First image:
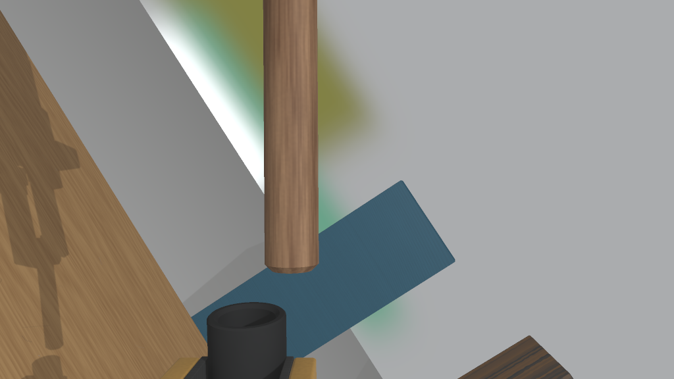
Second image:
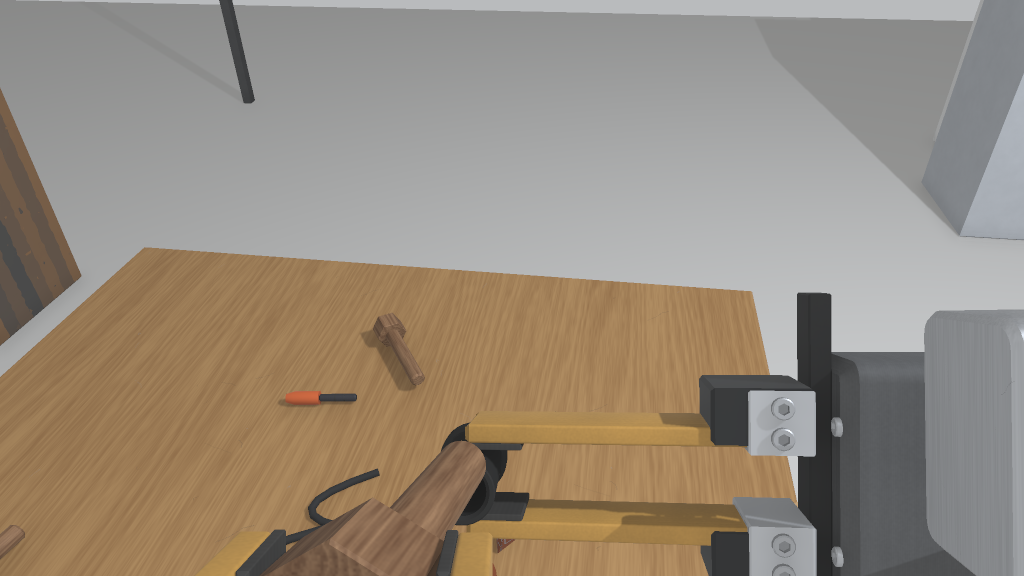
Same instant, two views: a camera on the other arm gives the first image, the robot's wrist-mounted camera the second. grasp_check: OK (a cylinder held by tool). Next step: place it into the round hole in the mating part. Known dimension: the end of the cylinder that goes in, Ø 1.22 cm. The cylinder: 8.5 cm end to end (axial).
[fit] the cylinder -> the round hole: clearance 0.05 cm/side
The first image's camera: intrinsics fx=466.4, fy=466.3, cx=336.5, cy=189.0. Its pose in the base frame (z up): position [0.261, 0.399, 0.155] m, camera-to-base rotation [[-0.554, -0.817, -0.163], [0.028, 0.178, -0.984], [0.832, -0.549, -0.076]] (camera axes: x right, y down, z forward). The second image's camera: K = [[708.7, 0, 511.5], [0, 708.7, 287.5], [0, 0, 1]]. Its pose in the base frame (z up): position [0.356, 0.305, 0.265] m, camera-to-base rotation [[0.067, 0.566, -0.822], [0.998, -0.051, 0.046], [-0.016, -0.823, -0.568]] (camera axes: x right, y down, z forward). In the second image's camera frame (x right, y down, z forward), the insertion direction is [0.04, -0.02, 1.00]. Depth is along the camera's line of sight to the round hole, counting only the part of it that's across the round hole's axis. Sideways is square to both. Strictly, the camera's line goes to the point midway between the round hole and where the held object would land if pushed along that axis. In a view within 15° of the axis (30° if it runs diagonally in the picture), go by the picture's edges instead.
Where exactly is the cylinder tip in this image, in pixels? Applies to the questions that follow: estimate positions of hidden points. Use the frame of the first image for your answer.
(291, 270)
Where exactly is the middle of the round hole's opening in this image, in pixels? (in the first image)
(246, 314)
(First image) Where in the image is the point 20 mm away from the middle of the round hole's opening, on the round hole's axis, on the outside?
(245, 229)
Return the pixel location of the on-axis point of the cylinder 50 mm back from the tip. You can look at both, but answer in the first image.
(290, 48)
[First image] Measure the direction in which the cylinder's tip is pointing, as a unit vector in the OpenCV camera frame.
[0.01, 1.00, 0.00]
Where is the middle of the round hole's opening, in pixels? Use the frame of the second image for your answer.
(461, 492)
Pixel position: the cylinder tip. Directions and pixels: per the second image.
(463, 463)
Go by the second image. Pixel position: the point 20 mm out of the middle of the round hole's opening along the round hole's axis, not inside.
(451, 518)
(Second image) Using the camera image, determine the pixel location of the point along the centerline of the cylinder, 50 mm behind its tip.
(407, 538)
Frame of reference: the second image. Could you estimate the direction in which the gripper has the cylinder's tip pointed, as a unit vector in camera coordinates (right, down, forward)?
[0.13, -0.03, 0.99]
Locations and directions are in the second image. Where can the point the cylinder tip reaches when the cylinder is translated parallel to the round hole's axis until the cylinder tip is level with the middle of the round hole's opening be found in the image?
(467, 452)
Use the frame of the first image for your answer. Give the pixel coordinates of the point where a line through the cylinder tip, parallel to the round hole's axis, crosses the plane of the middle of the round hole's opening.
(292, 317)
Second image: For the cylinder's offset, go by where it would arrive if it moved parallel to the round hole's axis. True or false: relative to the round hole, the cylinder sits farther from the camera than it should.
False
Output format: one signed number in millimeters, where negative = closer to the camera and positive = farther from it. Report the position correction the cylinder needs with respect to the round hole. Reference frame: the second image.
10.7
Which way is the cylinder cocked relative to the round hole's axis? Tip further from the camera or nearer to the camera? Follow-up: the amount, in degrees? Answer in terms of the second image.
Nearer, 2.1 degrees
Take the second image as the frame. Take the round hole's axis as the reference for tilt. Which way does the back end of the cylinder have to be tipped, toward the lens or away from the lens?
Toward the lens
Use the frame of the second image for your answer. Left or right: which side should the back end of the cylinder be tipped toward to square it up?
Right
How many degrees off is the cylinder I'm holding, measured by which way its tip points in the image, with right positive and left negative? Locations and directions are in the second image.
4.9°
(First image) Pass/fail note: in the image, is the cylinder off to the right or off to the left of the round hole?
Off to the right
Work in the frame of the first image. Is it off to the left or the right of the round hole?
right
